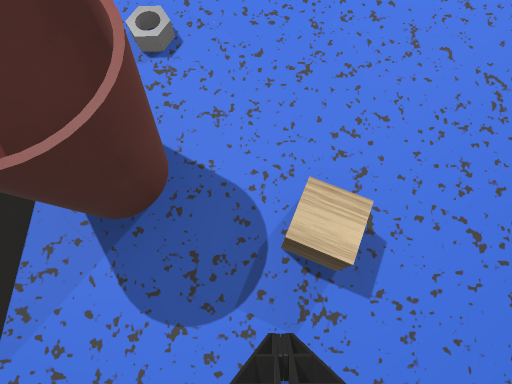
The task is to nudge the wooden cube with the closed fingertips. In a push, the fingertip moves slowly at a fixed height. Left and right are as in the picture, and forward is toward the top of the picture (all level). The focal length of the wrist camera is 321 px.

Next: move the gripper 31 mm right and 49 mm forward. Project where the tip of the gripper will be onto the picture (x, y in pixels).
(339, 239)

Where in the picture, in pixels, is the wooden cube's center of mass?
(323, 226)

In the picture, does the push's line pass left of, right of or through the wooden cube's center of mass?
Right of it

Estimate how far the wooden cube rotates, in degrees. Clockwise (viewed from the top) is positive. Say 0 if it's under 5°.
-35

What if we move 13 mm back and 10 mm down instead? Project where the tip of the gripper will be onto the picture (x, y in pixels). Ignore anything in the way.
(280, 372)

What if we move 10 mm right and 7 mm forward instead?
(302, 327)

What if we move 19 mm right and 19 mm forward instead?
(320, 301)

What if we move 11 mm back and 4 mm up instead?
(281, 374)

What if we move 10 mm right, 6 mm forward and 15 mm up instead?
(307, 334)
